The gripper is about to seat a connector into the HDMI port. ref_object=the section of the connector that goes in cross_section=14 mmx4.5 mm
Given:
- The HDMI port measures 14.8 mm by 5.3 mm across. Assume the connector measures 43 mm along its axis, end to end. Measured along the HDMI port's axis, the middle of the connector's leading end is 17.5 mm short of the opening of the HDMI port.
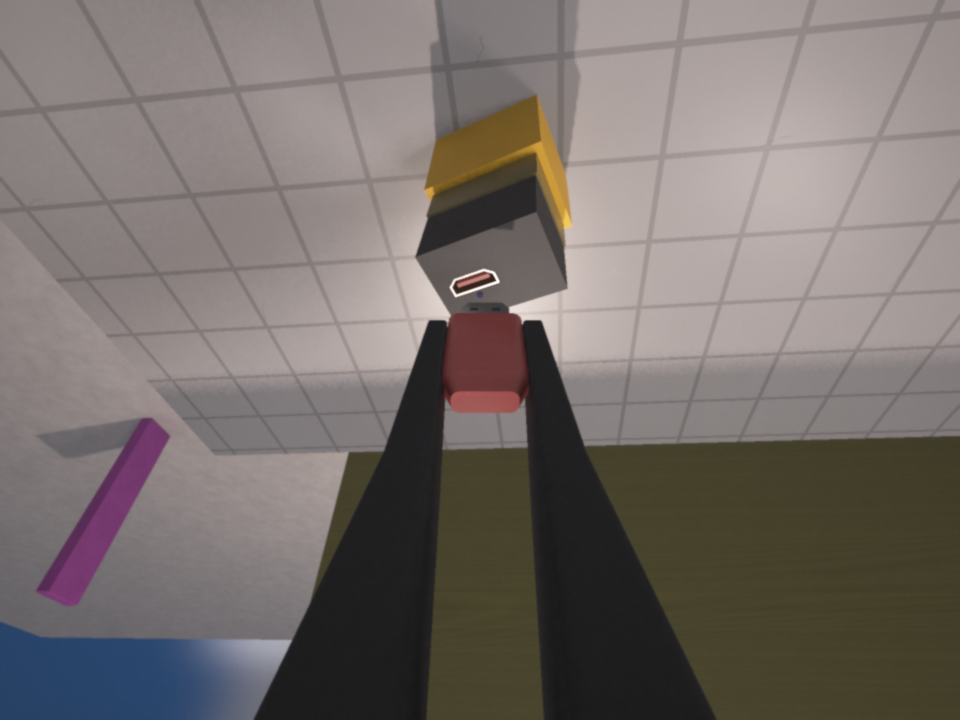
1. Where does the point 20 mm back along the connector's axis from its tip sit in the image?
(485, 346)
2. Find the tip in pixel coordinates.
(485, 309)
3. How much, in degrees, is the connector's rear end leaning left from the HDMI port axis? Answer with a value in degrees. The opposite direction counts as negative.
-2.9
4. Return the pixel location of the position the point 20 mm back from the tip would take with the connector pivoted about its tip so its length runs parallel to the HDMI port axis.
(479, 355)
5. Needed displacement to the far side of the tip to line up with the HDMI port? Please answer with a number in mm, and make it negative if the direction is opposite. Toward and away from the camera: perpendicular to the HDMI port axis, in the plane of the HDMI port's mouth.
3
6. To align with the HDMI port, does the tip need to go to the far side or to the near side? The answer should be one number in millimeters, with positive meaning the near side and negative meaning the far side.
-3
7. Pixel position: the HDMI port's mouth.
(473, 281)
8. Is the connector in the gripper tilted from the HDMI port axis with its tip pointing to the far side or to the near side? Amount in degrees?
9.3° to the far side
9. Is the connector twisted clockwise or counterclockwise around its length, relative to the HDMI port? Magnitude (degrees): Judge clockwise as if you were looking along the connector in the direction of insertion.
24.0° clockwise
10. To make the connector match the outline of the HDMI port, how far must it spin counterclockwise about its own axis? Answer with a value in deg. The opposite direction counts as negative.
24.0
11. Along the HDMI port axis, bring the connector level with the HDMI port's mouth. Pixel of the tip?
(489, 275)
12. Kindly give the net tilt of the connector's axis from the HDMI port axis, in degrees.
9.7
